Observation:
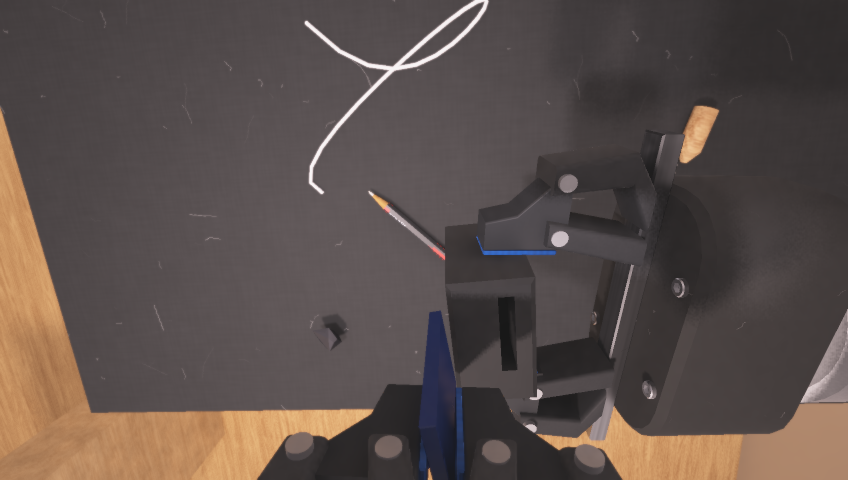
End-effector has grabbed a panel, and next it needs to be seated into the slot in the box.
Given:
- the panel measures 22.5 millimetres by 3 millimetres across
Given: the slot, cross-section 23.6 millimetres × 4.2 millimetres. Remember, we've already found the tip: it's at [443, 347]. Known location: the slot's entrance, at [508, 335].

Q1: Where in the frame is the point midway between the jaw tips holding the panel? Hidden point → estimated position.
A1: [442, 408]
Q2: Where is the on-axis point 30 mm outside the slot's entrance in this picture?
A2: [530, 431]
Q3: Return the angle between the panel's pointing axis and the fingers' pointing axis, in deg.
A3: 0
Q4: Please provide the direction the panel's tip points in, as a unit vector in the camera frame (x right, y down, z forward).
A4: [0.05, -0.33, 0.94]
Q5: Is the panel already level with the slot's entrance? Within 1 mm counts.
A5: yes
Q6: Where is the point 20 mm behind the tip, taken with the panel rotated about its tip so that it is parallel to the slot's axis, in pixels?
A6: [442, 406]
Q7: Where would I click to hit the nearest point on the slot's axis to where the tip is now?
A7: [508, 337]
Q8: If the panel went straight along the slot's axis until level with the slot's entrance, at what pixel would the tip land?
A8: [443, 345]
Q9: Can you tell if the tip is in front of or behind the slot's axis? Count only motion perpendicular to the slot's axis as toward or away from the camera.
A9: behind
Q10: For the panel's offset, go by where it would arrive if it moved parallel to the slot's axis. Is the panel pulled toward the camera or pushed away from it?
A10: pushed
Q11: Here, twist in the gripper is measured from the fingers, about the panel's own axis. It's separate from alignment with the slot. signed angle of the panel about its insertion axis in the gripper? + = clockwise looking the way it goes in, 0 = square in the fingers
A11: -11°
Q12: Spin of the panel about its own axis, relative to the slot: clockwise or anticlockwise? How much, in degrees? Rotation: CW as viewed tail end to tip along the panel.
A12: 5 degrees anticlockwise
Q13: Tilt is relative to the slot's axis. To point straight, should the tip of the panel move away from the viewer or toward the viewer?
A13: toward
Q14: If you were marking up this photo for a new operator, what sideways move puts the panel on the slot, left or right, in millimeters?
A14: Right, 17.4 mm
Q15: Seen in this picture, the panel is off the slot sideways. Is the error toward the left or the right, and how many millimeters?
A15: Toward the left, 17.4 mm
